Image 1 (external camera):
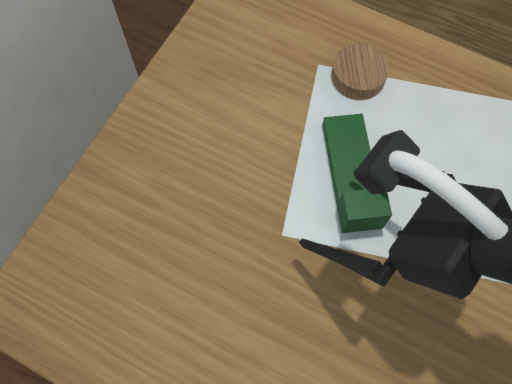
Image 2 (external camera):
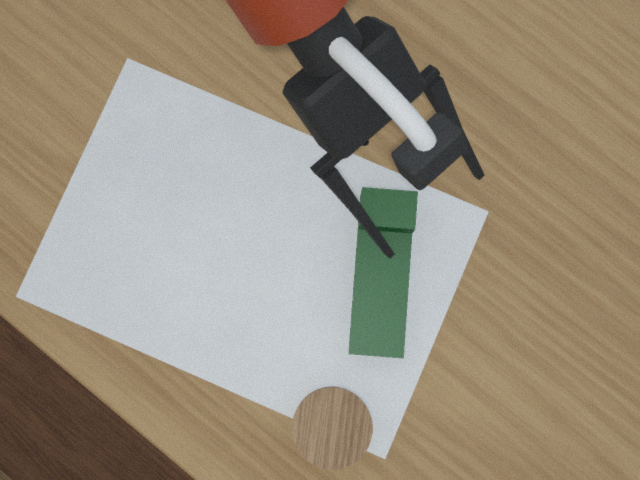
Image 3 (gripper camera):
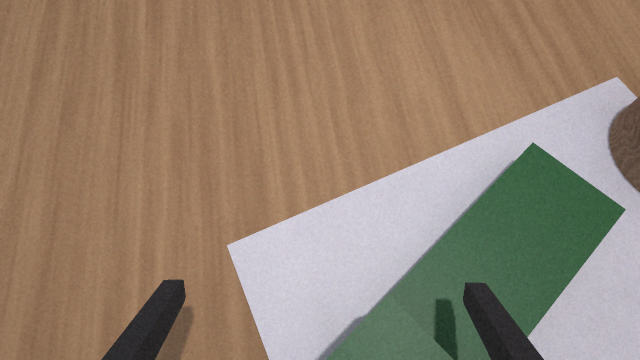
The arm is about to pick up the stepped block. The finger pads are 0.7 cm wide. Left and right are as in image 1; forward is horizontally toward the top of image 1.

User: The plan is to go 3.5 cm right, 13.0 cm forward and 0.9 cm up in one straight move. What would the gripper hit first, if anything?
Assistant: Nothing
